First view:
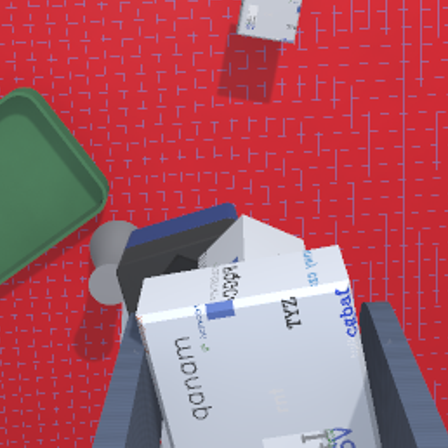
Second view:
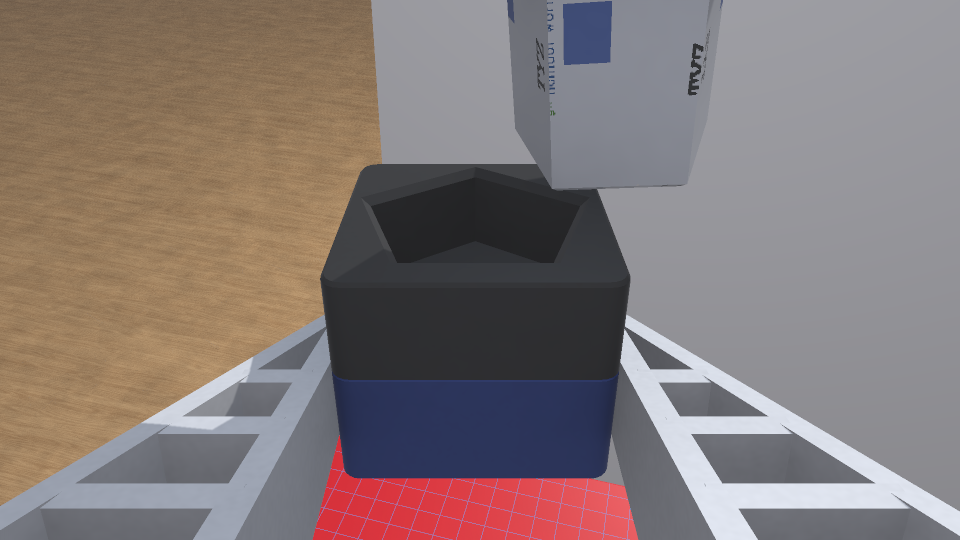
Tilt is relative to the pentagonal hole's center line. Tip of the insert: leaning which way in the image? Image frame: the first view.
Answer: Right

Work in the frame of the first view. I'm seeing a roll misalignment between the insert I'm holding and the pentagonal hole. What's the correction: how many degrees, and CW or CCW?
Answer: 4.7° CCW

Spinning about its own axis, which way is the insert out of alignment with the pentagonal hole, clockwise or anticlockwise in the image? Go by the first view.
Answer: It's out clockwise.

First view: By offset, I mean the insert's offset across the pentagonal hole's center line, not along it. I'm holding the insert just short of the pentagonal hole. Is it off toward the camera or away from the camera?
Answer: It's off toward the camera.

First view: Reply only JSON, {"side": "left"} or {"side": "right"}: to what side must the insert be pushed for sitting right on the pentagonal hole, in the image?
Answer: {"side": "left"}

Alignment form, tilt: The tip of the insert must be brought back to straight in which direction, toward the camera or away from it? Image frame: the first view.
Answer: The tip must be brought back 11.4° away from the camera.

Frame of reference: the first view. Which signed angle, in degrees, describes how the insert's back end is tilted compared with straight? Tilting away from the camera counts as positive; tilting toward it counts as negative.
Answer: +11.4°

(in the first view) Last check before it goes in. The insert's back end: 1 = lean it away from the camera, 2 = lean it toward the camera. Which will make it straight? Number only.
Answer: 2
